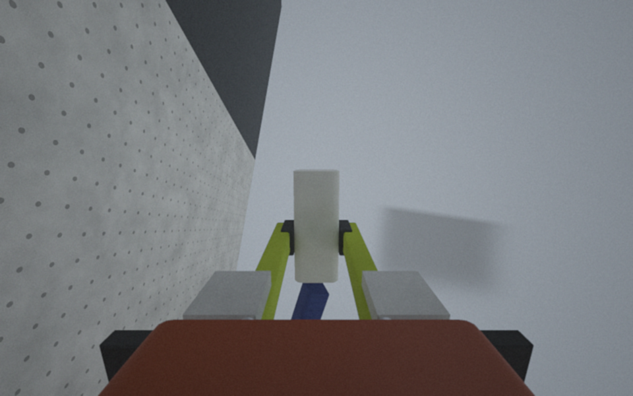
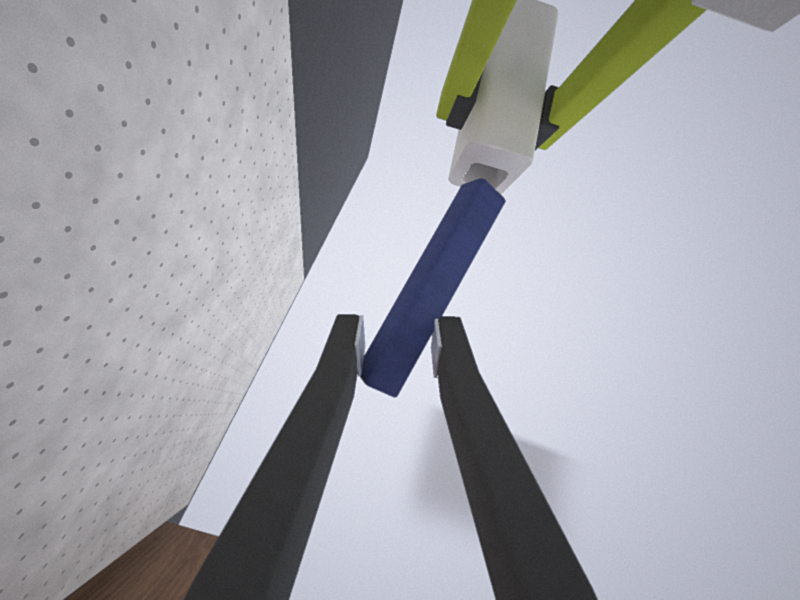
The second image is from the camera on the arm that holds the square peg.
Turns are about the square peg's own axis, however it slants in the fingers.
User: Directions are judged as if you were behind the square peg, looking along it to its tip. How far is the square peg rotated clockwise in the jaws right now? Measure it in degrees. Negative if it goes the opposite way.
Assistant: 27

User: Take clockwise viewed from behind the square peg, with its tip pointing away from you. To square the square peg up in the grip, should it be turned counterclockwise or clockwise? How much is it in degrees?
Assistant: Counterclockwise, 27°
